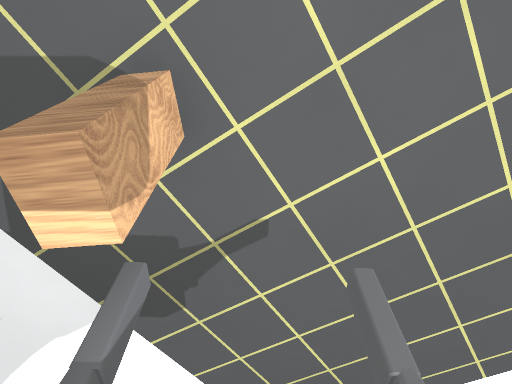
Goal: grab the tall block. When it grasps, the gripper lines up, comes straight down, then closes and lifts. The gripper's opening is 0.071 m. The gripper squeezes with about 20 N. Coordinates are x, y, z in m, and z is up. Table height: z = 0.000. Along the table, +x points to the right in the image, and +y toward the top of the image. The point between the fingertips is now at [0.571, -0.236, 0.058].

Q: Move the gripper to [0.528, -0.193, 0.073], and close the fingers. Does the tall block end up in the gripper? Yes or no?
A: Yes
